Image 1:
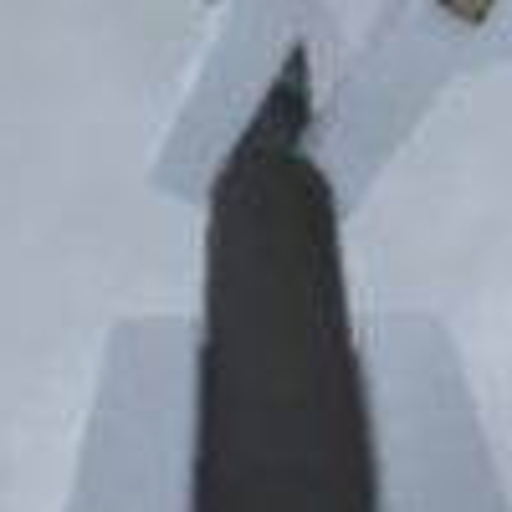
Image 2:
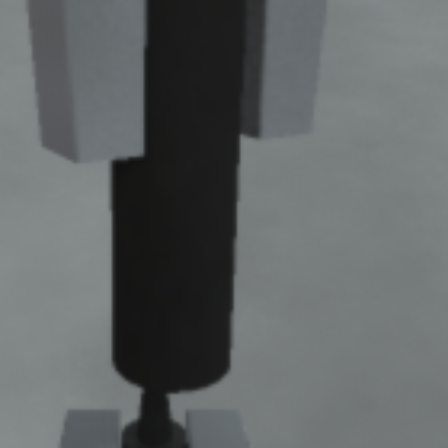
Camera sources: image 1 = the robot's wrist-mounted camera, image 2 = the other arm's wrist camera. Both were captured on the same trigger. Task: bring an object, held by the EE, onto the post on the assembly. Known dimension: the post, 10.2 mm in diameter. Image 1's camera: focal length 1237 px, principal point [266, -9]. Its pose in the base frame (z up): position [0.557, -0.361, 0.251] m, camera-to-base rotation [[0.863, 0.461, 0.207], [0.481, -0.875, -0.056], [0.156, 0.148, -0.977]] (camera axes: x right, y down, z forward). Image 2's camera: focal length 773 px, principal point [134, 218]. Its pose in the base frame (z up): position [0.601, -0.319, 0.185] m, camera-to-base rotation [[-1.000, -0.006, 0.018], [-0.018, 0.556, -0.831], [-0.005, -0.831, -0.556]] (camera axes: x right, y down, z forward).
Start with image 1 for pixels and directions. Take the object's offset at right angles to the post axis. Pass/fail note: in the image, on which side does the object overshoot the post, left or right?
Right

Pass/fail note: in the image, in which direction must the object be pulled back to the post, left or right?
Left

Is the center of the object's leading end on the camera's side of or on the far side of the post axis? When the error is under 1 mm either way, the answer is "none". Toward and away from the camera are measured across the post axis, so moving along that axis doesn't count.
Camera's side

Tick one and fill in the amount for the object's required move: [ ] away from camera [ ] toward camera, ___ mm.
Away from camera, 5.9 mm

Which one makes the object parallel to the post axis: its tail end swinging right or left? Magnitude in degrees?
0 degrees
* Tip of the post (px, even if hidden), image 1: [259, 221]
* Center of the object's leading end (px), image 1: [271, 202]
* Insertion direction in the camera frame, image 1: [-0.02, -0.38, 0.93]
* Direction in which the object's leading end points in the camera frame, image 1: [-0.02, -0.38, 0.93]
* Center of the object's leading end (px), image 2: [171, 363]
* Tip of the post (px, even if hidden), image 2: [155, 377]
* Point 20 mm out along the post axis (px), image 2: [156, 237]
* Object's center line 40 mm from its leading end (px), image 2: [176, 37]
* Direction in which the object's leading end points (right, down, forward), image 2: [0.00, 0.95, 0.31]
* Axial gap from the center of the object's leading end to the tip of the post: 5.3 mm
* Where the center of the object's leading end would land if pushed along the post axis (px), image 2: [170, 400]
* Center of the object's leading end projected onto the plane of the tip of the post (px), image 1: [270, 178]
